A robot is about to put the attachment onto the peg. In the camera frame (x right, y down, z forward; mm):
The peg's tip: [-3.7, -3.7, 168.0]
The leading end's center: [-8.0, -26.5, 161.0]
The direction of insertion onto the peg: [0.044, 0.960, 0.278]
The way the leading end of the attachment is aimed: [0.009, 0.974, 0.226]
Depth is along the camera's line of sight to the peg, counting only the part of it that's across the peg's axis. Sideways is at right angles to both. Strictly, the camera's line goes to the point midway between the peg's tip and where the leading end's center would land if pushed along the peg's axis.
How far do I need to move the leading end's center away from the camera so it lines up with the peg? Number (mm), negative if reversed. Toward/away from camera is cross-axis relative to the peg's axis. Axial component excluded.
0.3
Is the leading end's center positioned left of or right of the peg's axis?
Left
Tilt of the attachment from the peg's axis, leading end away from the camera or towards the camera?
Towards
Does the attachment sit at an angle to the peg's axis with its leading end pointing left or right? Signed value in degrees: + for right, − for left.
-2
